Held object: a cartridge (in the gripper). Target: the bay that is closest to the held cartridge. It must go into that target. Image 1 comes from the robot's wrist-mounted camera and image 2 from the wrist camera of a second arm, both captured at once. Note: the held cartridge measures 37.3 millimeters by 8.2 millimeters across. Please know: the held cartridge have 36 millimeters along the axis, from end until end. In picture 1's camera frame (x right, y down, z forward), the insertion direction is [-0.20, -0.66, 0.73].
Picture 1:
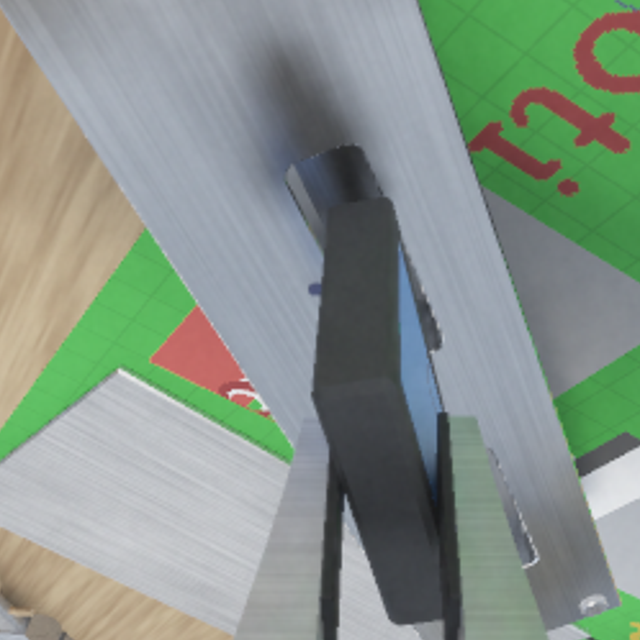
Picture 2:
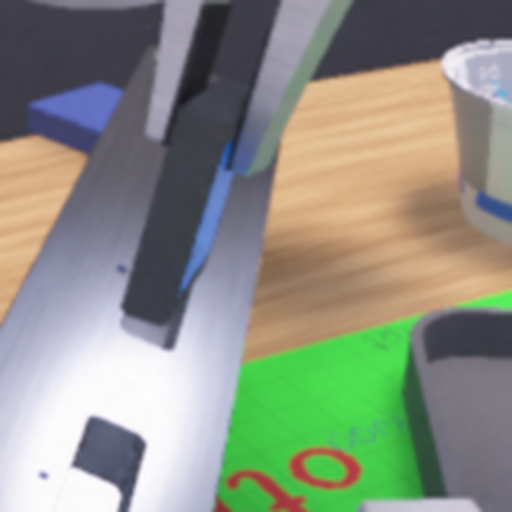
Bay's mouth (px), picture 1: (371, 266)
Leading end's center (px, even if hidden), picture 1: (390, 315)
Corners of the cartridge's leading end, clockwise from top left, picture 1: (335, 208), (385, 199), (438, 408), (395, 415)
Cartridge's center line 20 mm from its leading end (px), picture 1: (391, 418)
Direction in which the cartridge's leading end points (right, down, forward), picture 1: [-0.01, -0.58, 0.81]
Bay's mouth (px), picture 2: (162, 289)
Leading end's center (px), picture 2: (163, 290)
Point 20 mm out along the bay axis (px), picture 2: (209, 196)
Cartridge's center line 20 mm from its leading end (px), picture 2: (197, 182)
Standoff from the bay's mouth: 3.2 mm
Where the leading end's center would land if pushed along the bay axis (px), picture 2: (156, 305)
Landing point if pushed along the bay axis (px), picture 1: (385, 299)
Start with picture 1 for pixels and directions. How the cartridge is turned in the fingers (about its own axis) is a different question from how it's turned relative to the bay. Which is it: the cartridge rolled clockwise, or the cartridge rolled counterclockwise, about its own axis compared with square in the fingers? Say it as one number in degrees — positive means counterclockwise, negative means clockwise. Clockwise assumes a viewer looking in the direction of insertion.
12
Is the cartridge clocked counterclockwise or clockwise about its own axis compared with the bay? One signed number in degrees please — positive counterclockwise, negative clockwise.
-7
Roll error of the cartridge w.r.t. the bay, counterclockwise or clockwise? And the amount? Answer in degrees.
Clockwise, 7°
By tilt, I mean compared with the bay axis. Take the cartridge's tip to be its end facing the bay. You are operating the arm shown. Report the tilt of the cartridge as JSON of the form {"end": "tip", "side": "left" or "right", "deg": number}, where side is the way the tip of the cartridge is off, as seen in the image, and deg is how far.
{"end": "tip", "side": "right", "deg": 10}
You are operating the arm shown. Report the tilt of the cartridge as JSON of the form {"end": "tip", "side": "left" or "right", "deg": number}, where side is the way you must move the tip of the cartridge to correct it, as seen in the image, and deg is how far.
{"end": "tip", "side": "left", "deg": 10}
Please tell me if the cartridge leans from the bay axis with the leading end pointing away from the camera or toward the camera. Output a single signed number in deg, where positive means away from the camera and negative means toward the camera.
8
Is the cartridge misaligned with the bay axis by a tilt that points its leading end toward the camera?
No
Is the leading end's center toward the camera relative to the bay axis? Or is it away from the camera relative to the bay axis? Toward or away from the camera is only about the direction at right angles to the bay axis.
Away
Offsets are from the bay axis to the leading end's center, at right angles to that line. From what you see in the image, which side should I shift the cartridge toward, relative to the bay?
The left
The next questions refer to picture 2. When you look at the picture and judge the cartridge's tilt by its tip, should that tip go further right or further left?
The tip should go further left.
